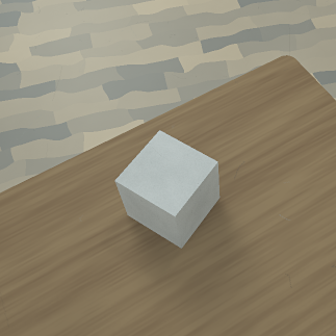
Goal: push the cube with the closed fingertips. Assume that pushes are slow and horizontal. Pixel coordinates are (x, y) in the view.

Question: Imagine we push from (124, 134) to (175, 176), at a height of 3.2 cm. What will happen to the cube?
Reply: It slides, and turns clockwise by about 30° (seen from above).
